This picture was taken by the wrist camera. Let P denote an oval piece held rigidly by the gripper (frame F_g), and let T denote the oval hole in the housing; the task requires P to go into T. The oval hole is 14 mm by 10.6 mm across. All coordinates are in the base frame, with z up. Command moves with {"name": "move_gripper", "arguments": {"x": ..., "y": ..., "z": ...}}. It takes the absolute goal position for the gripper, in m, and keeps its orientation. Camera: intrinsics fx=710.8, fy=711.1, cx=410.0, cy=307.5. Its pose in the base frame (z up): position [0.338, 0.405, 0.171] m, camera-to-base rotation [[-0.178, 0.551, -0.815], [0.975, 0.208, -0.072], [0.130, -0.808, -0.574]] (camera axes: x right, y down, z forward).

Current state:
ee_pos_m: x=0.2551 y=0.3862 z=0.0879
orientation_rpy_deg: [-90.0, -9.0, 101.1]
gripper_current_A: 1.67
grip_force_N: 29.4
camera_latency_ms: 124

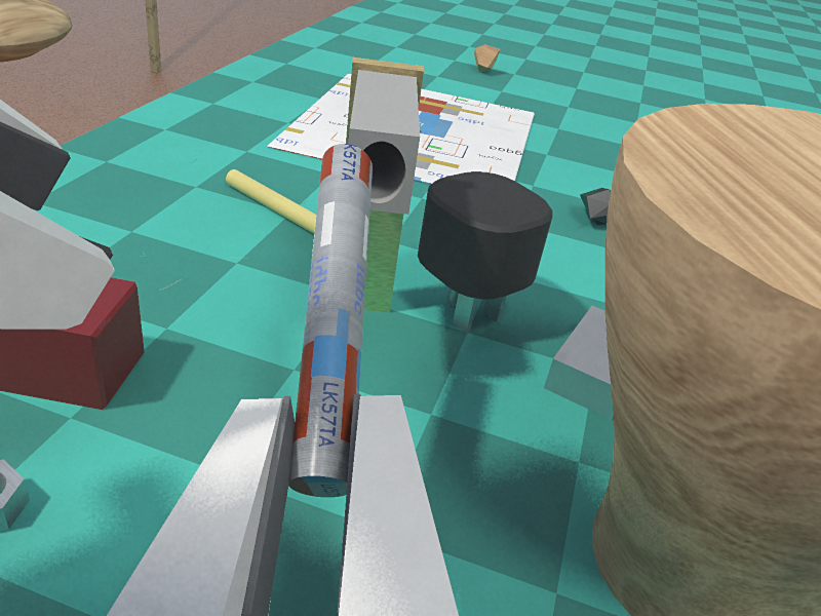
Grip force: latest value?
29.4 N
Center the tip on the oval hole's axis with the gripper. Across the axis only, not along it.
{"name": "move_gripper", "arguments": {"x": 0.2538, "y": 0.3929, "z": 0.0854}}
